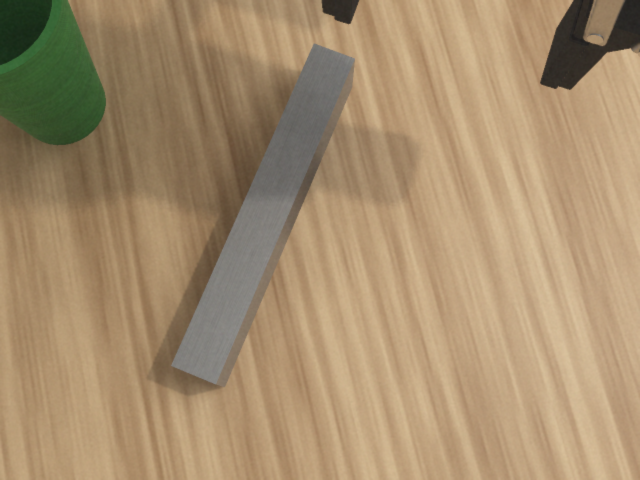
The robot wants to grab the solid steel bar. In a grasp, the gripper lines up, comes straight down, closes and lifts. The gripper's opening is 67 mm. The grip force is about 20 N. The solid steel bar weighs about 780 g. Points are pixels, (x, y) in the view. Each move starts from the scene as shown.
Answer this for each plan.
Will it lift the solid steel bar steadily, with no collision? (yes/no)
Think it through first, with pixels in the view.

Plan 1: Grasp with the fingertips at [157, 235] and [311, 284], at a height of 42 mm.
Way in: clear.
Between the pads: nothing. They close 10 mm short of it.
Answer: no

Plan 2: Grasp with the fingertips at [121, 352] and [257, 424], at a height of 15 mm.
Way in: clear.
The fingers overlap it by 17 mm from their tips.
Width at the pads: 19 mm
Once gripped, the pads press on it head-on.
Weight: about 780 g
Center of mass: [269, 214], 77 mm horizontally from the middle of where it's gripped
That's more twist than the pads can resist.
Answer: no

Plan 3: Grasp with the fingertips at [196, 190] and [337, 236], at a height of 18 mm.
Way in: clear.
The fingers overlap it by 14 mm from their tips.
Width at the pads: 21 mm
Once gripped, the pads press on it head-on.
Weight: about 780 g
Center of mass: [269, 214], 1 mm horizontally from the middle of where it's gripped
The pads can hold that.
Answer: yes

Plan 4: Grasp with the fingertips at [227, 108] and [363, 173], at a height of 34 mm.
Way in: clear.
Between the pads: nothing. They close 2 mm short of it.
Answer: no

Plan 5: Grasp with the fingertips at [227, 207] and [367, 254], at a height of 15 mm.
Way in: clear.
The fingers overlap it by 17 mm from their tips.
Width at the pads: 20 mm
Once gripped, the pads press on it head-on.
Weight: about 780 g
Center of mass: [269, 214], 3 mm horizontally from the middle of where it's gripped
The pads can hold that.
Answer: yes

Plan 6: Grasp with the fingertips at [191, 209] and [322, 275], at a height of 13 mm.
Way in: clear.
The fingers overlap it by 19 mm from their tips.
Width at the pads: 21 mm
Once gripped, the pads press on it head-on.
Weight: about 780 g
Center of mass: [269, 214], 14 mm horizontally from the middle of where it's gripped
The pads can hold that.
Answer: yes

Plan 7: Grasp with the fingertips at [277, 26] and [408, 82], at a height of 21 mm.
Way in: clear.
The fingers overlap it by 10 mm from their tips.
Width at the pads: 19 mm
Once gripped, the pads press on it head-on.
Weight: about 780 g
Center of mass: [269, 214], 77 mm horizontally from the middle of where it's gripped
That's more twist than the pads can resist.
Answer: no

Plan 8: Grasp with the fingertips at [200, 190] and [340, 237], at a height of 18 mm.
Way in: clear.
The fingers overlap it by 13 mm from their tips.
Width at the pads: 20 mm
Once gripped, the pads press on it head-on.
Weight: about 780 g
Center of mass: [269, 214], 0 mm horizontally from the middle of where it's gripped
The pads can hold that.
Answer: yes
